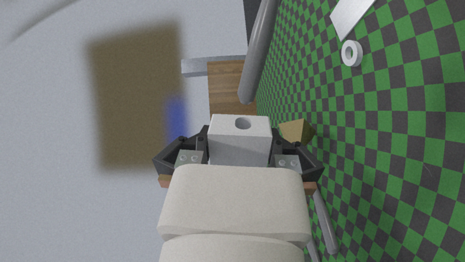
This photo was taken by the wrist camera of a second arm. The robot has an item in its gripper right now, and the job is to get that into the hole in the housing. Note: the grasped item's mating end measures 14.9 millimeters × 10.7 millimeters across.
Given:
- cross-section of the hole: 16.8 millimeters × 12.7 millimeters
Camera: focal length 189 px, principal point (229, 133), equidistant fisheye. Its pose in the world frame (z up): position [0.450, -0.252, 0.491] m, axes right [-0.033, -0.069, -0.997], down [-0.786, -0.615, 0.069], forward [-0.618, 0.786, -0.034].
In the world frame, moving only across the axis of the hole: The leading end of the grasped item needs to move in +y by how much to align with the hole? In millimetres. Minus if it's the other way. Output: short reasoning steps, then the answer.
Move right ≈ -0.1 mm, along [-0.04, -0.16, -0.99]
Move away from the camera ≈ 4.9 mm, along [-0.01, 0.99, -0.16]
y: -0.1 × -0.16 + 4.9 × 0.99 = 4.9 mm
So: +4.9
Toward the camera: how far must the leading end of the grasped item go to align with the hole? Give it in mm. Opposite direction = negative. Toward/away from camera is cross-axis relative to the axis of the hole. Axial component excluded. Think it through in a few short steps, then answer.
Leading end at (244, 101), hole at (243, 123)
Gap along the axis ≈ 21.6 mm
Pushed straight in, it lands at (243, 126)
Its miss has a component of 3.7 px toward the camera
Scale that way ≈ 0.76 px/mm
Offset = 3.7 / 0.76 = 4.9 mm
So: -4.9
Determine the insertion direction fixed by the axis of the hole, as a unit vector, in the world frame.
[-1.00, 0.00, 0.04]
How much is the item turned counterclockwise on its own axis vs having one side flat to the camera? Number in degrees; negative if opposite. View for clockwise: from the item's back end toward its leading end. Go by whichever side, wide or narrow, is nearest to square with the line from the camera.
+21
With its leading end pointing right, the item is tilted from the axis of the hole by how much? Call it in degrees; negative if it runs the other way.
-11
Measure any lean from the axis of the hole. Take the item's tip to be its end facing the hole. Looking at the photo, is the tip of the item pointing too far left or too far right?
It's pointing too far left.
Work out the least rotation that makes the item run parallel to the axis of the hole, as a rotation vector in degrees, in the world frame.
[0, -10, 3]
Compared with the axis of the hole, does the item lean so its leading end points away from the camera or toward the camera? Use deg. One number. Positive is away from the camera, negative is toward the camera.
+2
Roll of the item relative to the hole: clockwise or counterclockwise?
counterclockwise
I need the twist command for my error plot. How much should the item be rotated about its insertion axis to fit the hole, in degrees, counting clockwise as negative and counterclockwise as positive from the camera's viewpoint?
-14°
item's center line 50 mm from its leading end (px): (263, 29)
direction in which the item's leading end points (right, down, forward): [-0.18, 0.75, 0.64]
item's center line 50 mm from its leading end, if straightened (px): (247, 26)
